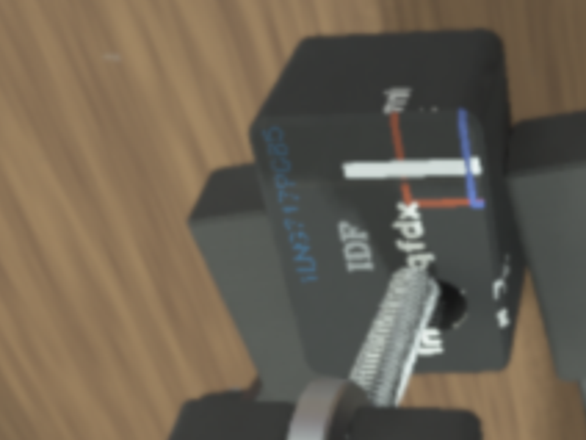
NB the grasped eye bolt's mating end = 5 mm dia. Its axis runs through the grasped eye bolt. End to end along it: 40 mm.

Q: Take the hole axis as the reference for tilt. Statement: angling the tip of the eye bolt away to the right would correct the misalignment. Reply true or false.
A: false
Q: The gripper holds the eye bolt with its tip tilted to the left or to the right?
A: The tip is tilted to the right.
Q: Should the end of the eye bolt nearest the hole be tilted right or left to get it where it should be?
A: left
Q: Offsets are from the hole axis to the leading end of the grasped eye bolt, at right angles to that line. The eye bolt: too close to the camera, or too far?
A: Too close
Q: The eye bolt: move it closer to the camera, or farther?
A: Farther
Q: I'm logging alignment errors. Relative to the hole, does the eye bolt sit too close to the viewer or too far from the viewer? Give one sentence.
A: It sits too close to the viewer.
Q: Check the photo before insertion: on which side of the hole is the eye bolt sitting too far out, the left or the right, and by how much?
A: The left, 3 mm
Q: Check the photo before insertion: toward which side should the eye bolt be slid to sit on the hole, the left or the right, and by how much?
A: The right, 3 mm
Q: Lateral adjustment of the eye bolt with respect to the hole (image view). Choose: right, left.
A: Right
